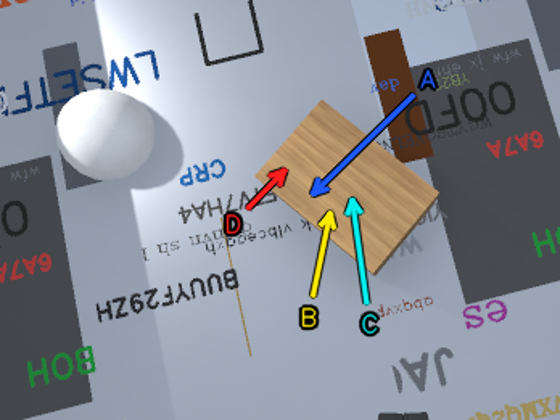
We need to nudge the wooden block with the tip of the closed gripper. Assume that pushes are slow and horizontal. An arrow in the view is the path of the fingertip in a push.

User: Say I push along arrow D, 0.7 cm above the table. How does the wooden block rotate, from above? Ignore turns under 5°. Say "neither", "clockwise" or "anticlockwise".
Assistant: clockwise
